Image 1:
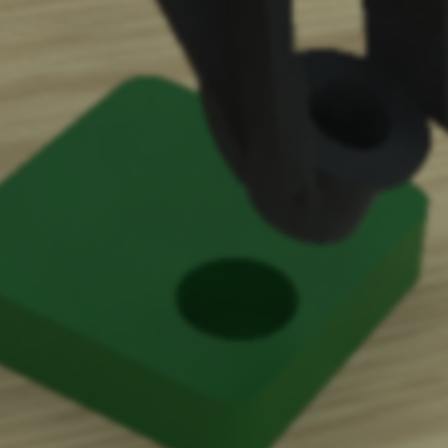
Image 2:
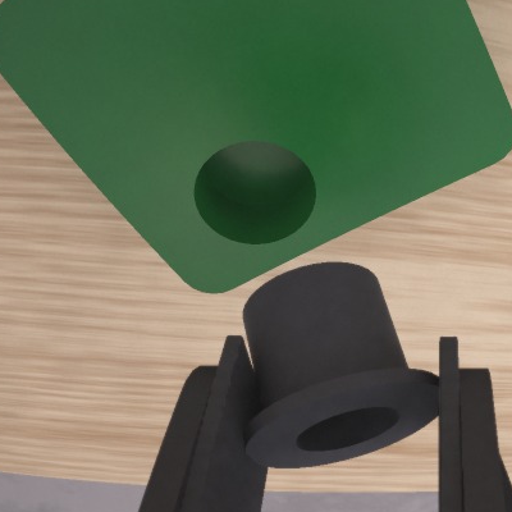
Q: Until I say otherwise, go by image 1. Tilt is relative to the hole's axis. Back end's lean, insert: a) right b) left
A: a
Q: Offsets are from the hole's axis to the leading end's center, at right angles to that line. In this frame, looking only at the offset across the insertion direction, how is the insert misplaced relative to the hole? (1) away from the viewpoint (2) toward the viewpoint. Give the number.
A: 1
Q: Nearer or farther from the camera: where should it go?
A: nearer
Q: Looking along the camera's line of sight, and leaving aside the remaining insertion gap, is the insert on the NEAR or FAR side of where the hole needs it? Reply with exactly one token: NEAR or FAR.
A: FAR
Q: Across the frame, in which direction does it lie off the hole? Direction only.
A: right
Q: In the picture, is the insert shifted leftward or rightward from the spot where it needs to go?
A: It's shifted rightward.
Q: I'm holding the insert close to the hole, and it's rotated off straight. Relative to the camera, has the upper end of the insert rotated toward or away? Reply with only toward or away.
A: toward
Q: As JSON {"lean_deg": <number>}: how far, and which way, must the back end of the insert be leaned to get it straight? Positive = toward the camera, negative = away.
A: {"lean_deg": -8}
